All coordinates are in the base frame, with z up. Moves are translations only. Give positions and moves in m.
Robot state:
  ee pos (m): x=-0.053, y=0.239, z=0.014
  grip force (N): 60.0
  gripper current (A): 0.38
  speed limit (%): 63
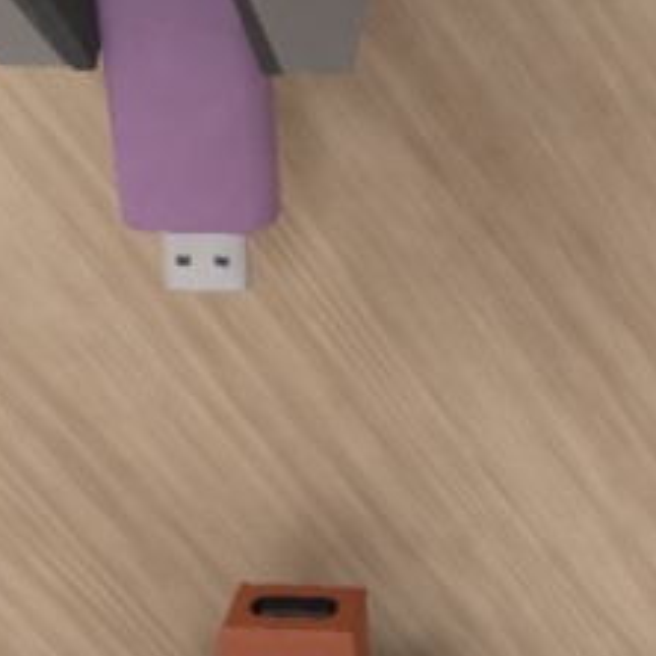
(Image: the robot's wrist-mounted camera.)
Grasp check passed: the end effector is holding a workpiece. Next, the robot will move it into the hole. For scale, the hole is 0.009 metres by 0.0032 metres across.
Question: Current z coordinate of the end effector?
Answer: 0.014 m
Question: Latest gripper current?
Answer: 0.38 A
